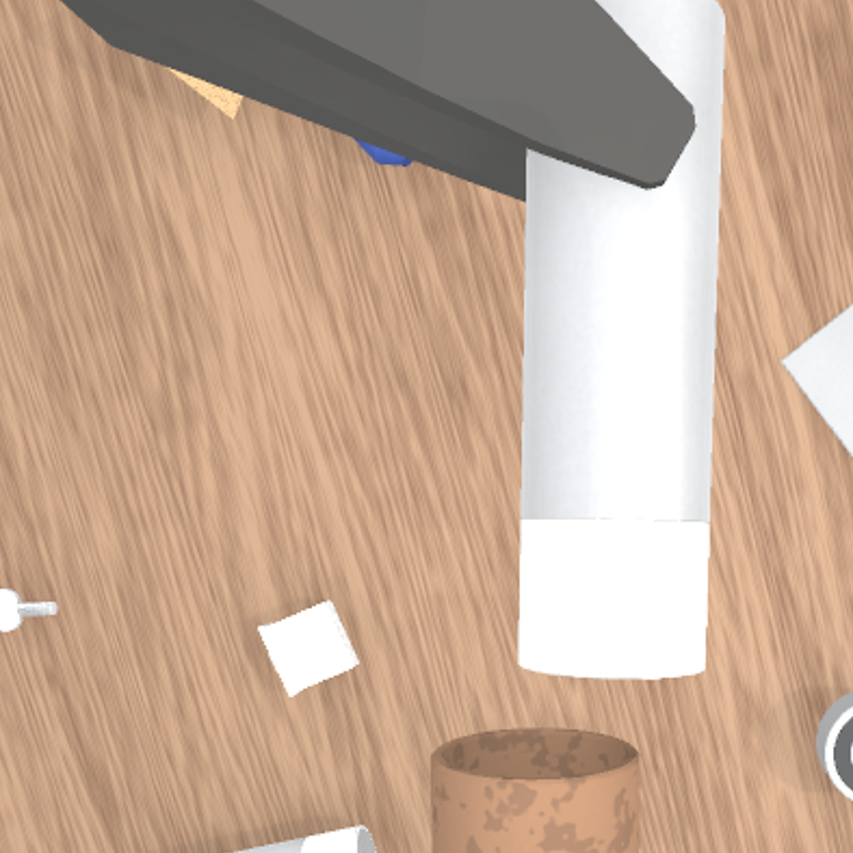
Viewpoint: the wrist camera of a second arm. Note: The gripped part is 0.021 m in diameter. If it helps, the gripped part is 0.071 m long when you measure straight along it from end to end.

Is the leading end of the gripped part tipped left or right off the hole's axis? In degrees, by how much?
1° left
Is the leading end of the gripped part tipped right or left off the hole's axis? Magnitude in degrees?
1° left
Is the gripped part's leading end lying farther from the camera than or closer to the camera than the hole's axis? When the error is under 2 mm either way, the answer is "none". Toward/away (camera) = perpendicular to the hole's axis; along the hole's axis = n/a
none
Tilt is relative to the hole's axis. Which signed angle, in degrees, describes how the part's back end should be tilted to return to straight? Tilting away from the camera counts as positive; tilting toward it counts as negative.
-4°
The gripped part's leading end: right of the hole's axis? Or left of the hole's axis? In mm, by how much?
9 mm right
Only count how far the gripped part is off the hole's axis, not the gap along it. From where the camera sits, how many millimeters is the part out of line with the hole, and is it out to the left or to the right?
9 mm, to the right
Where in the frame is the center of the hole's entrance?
(535, 751)
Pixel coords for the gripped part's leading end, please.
(611, 668)
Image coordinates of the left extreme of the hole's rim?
(442, 751)
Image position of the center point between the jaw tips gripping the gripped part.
(670, 185)
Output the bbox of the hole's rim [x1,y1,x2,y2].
[441, 729, 628, 777]
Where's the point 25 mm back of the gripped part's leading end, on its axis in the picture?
(616, 444)
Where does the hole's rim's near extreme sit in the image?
(532, 777)
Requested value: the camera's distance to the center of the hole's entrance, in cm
12.9 cm
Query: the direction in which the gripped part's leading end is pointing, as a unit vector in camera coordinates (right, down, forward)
[-0.02, 1.00, 0.09]
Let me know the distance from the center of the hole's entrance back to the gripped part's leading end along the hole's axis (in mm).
10
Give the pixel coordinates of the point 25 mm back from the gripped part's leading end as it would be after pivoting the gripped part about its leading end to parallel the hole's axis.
(612, 443)
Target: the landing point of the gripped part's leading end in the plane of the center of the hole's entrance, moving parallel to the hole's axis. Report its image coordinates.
(611, 754)
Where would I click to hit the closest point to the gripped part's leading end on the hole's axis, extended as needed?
(535, 666)
